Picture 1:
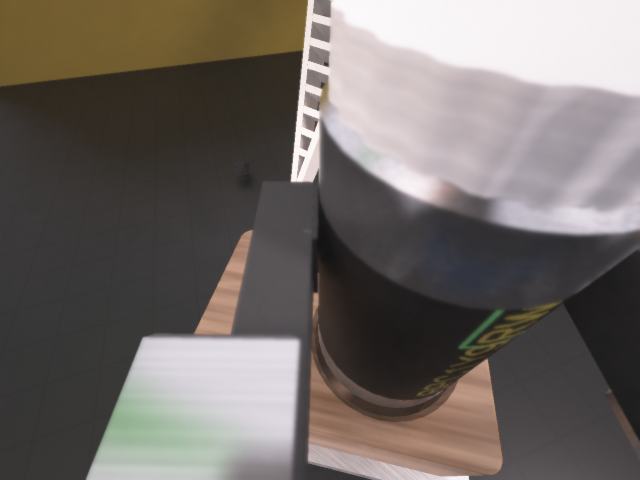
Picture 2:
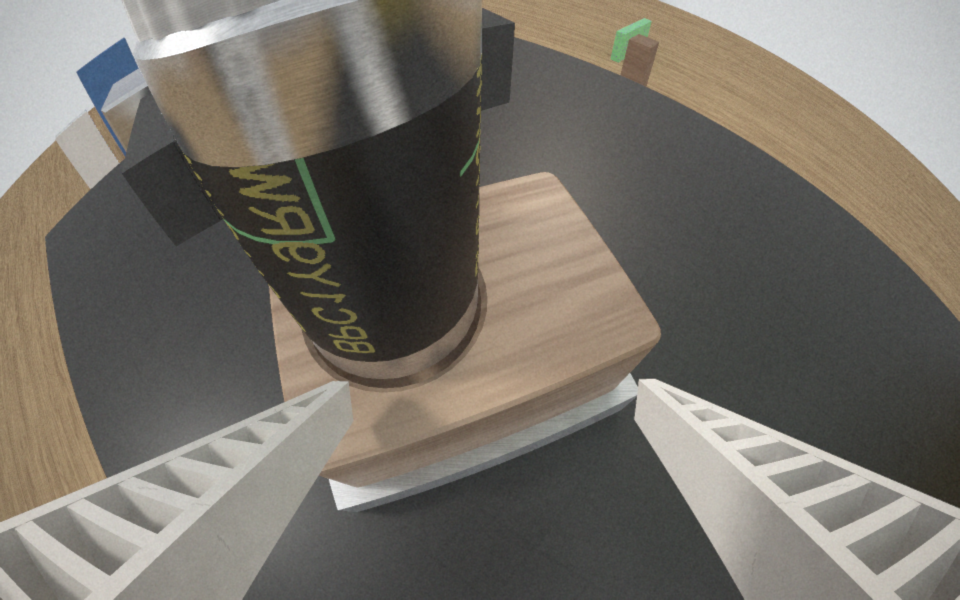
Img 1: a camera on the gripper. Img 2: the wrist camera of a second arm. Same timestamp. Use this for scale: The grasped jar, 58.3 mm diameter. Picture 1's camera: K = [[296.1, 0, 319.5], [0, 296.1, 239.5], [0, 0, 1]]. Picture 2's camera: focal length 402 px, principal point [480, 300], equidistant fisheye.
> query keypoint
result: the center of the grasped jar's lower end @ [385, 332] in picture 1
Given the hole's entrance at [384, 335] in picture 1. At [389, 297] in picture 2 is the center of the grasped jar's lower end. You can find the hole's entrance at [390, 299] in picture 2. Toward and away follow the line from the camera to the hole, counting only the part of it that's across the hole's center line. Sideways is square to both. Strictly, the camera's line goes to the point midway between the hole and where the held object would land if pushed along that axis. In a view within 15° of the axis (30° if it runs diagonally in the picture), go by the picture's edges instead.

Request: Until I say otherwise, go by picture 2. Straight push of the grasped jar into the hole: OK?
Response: Yes. It's lined up and straight, so slide it straight in.
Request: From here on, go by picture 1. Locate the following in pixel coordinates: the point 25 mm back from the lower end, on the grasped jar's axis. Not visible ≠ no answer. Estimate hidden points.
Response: [397, 305]
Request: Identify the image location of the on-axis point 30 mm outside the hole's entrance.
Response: [399, 303]
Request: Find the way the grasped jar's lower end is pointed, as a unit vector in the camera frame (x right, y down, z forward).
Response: [-0.01, 0.63, 0.77]
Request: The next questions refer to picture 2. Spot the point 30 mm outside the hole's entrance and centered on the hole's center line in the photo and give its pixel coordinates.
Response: [372, 243]
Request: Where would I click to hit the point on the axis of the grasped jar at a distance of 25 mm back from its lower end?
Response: [374, 251]
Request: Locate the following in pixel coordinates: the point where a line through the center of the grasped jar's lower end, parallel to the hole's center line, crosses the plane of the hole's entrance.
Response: [390, 301]
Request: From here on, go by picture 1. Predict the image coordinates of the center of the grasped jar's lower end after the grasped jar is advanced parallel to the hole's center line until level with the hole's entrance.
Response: [384, 334]
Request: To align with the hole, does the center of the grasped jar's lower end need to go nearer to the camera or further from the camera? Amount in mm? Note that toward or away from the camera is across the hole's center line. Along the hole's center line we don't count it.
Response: 0.5 mm nearer
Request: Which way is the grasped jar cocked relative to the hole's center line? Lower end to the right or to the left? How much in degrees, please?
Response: 0.1° left
